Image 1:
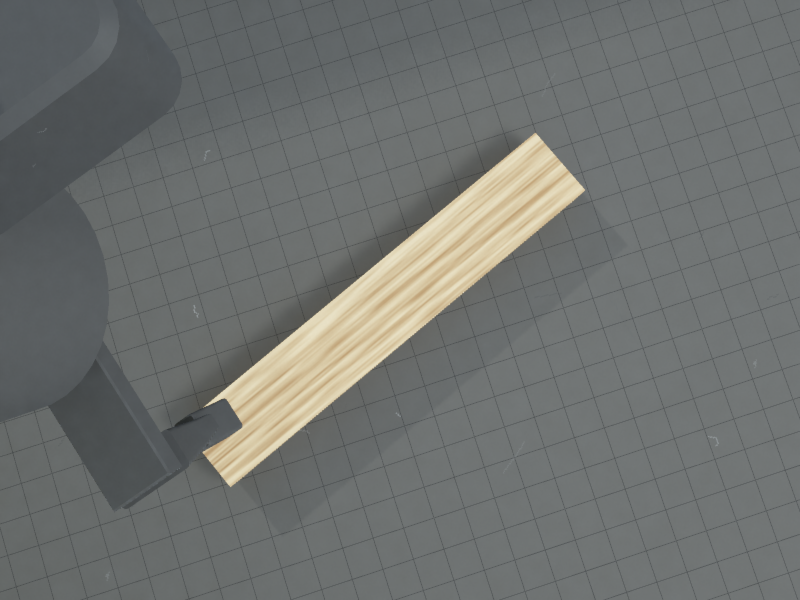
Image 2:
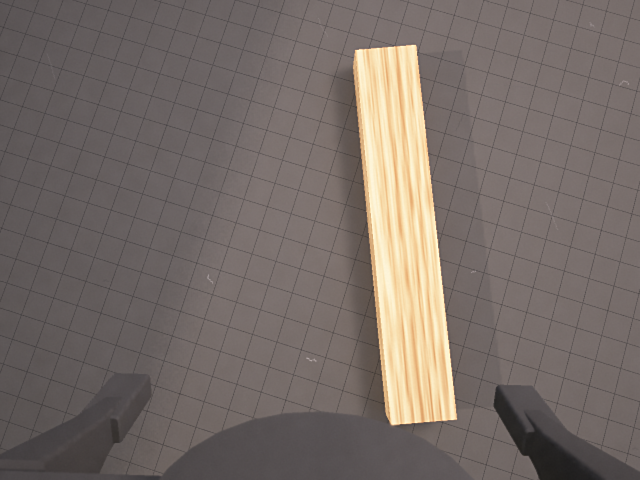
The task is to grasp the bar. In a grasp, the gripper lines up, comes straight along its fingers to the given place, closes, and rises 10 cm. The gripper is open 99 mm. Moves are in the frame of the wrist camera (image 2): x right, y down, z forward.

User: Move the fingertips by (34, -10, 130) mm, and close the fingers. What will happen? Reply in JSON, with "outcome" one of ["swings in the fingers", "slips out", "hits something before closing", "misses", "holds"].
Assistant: {"outcome": "holds"}

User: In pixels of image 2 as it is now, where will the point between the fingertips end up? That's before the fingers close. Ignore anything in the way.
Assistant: (379, 297)

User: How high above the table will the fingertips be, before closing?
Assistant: 14 mm
